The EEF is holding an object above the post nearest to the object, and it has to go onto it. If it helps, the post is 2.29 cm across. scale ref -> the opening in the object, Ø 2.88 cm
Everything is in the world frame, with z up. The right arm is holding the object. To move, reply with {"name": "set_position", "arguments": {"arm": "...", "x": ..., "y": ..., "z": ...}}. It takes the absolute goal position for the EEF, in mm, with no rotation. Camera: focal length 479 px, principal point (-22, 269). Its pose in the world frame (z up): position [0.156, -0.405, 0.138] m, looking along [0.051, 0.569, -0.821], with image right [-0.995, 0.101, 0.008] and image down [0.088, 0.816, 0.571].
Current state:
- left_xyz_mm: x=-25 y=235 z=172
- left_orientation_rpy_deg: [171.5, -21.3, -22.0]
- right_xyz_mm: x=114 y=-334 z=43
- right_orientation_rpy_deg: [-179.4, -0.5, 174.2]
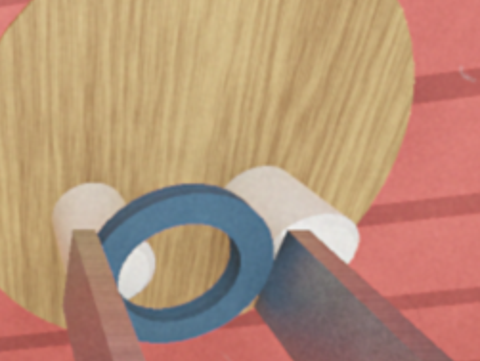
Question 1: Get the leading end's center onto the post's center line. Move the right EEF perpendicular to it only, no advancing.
{"name": "set_position", "arguments": {"arm": "right", "x": 128, "y": -331, "z": 43}}
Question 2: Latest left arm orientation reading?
[171.5, -21.3, -22.0]
